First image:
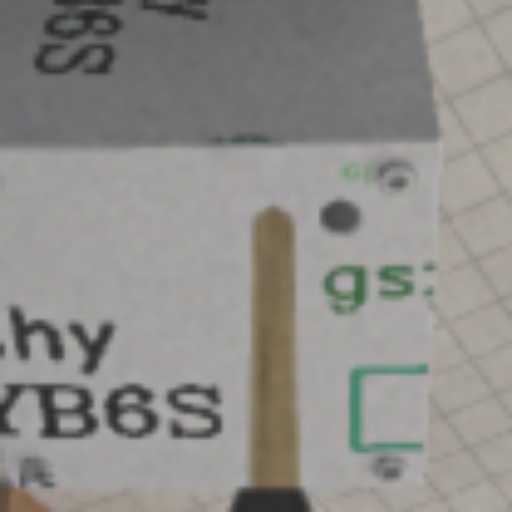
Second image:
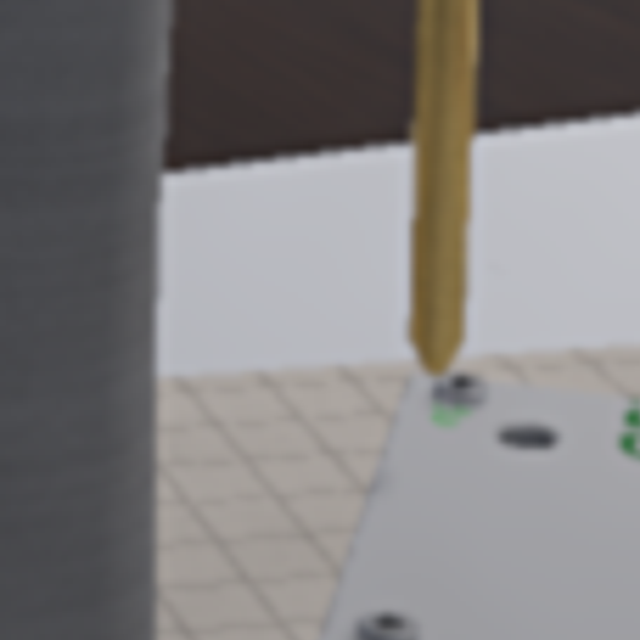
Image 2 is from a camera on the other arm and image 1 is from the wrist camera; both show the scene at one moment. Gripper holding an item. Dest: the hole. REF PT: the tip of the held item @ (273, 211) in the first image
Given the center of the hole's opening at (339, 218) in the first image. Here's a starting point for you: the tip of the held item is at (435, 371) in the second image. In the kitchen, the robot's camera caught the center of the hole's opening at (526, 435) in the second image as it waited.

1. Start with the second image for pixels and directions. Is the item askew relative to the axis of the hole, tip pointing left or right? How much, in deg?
right, 4 deg
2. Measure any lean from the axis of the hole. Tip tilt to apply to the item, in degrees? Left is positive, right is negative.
+4°
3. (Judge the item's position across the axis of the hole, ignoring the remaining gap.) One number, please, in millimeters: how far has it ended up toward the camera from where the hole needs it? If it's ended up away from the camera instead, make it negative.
+7.9 mm
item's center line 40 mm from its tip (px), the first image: (273, 432)
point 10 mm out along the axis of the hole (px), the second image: (537, 335)
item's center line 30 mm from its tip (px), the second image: (446, 47)
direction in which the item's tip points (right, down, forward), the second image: [0.04, 0.91, 0.41]
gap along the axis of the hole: 8.6 mm
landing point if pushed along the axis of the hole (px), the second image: (426, 459)
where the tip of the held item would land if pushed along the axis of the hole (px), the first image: (273, 170)
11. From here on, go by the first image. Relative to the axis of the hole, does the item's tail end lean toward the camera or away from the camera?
toward
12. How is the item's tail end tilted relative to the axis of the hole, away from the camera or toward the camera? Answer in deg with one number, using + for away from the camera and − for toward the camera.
-4
